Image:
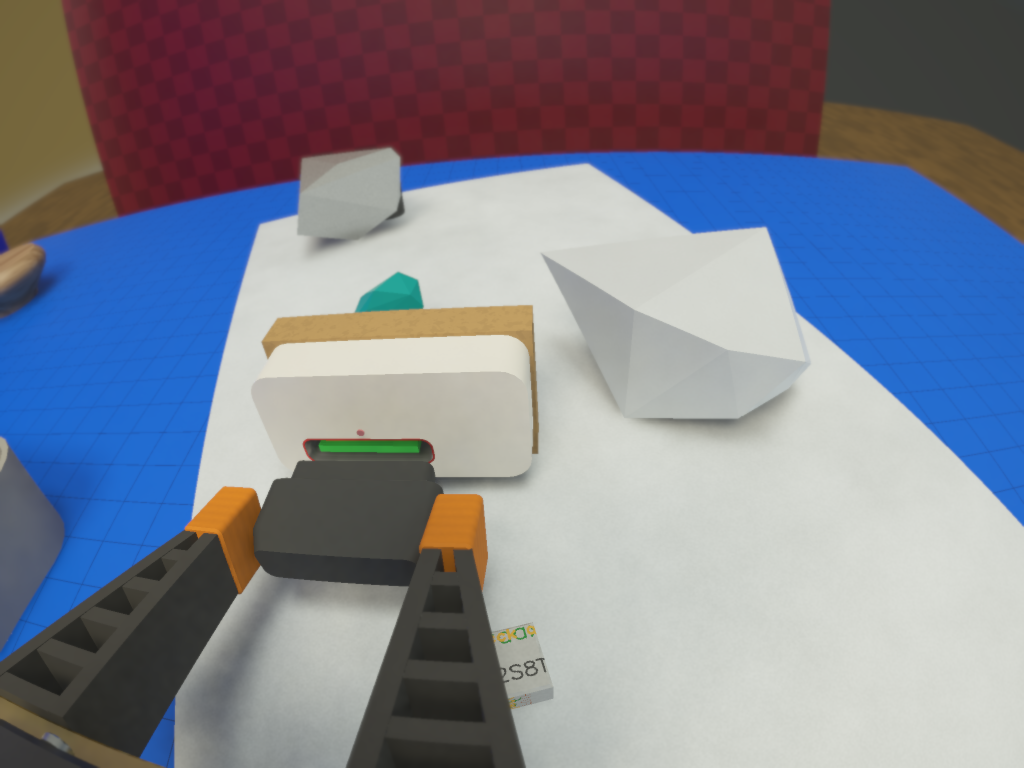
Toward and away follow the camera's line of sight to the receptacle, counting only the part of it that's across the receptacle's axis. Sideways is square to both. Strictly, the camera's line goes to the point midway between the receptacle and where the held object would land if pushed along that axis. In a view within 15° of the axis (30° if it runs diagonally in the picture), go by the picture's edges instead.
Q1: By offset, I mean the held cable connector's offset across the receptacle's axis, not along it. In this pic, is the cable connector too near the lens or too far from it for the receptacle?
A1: Too near
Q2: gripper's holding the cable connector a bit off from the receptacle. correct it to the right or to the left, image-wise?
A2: to the left
